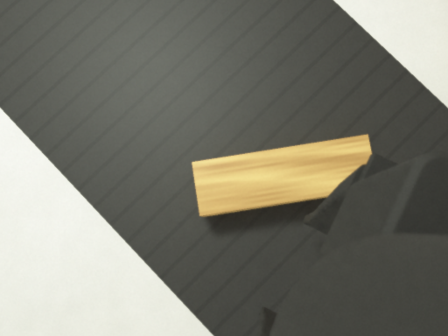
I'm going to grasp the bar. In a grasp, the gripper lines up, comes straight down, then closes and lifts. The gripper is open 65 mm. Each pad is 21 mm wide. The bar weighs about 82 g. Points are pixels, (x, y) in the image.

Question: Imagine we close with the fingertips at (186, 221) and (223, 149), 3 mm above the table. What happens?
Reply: It slips out as the fingers close.
